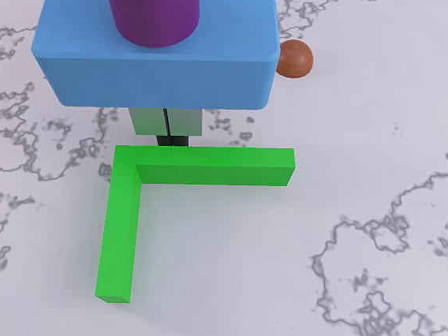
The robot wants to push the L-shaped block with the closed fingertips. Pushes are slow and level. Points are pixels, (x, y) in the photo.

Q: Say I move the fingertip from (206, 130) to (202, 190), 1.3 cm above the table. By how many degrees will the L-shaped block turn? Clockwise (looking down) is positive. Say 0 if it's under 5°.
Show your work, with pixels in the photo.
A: In the photo, it goes mostly down.
The center of mass is at (171, 192).
The push's line passes right of the center of mass.
Pushing down, right of the center of mass, turns it clockwise.
Answer: 17
